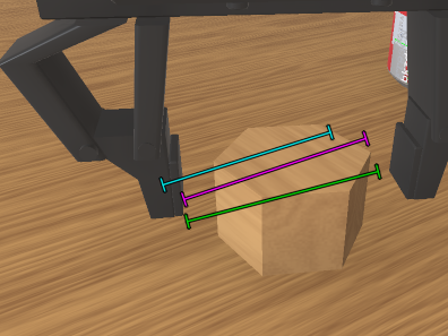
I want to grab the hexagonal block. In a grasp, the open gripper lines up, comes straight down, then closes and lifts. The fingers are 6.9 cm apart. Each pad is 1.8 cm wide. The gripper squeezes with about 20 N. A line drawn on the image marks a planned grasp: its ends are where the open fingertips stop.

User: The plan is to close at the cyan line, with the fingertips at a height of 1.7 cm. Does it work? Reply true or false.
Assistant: false
